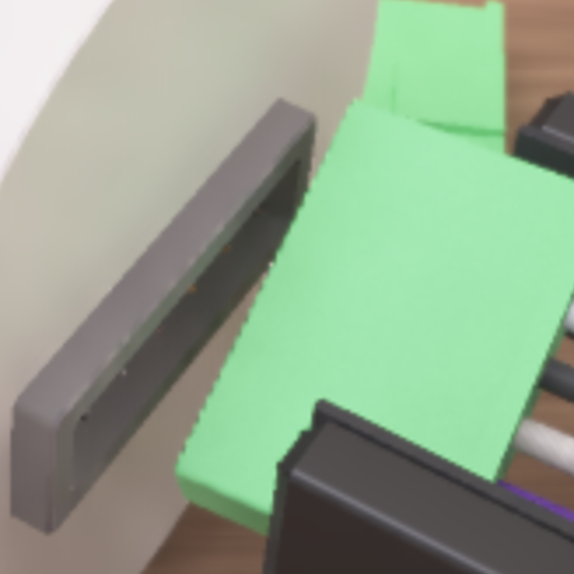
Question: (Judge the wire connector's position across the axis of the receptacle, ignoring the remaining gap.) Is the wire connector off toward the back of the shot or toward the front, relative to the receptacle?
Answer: Toward the back

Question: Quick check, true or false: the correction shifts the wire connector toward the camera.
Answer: True

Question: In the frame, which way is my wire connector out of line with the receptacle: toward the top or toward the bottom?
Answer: top

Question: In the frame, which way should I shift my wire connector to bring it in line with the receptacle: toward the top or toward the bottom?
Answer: bottom

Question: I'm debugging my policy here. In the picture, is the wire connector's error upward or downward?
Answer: Upward

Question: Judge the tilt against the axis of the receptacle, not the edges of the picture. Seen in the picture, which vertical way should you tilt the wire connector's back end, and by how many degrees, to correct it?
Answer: Down, 3°

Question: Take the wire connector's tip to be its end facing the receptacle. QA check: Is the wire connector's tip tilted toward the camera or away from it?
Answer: The tip is tilted 4° toward the camera.
